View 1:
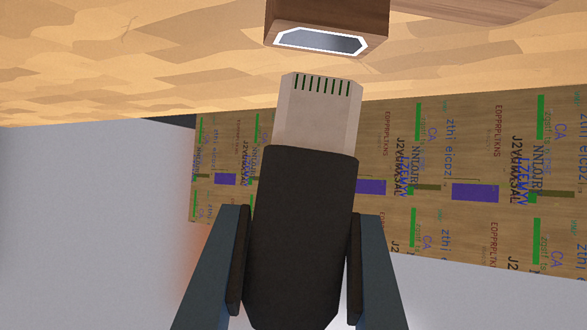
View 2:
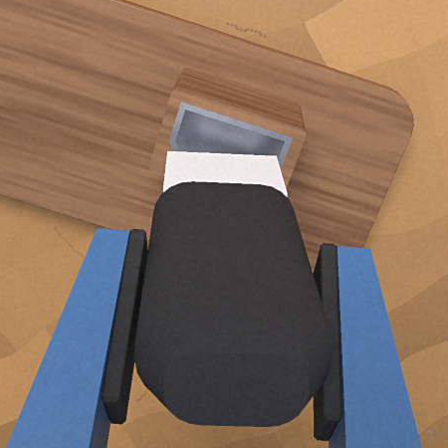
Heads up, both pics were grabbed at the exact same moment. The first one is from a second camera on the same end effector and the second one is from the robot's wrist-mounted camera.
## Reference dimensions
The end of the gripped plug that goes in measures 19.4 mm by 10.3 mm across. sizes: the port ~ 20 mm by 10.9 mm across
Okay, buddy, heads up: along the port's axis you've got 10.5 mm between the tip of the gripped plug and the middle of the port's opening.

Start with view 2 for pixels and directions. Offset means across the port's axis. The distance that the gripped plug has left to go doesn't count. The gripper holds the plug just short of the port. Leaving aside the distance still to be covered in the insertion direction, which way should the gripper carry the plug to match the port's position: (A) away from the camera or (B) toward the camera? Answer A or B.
B

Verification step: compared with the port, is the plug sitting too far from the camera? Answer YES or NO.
YES

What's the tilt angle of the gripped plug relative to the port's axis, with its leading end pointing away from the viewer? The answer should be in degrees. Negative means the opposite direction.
-1.0

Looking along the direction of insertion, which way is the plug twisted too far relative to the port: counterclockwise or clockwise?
counterclockwise

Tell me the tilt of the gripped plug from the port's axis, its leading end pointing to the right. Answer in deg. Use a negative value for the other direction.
-5.0

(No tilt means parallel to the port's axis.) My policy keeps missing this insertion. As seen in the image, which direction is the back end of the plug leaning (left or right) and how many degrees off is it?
Right, 5.0 degrees

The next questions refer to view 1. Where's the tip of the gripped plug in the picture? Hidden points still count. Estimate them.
[322, 81]

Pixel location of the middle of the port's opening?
[322, 41]

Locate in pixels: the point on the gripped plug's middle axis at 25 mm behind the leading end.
[306, 186]

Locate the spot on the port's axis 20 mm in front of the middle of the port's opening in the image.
[317, 122]

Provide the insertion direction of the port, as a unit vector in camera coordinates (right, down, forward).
[0.07, -1.00, 0.06]

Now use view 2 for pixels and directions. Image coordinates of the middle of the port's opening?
[226, 151]

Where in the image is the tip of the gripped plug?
[220, 179]

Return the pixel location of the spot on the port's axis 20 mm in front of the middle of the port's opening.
[221, 188]

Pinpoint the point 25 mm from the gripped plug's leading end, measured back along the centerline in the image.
[225, 244]

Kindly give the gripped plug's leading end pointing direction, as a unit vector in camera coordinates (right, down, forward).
[-0.03, -0.36, 0.93]

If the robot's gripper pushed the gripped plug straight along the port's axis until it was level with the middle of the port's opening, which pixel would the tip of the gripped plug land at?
[223, 160]

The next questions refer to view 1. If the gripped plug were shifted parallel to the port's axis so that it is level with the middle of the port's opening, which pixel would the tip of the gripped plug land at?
[325, 38]
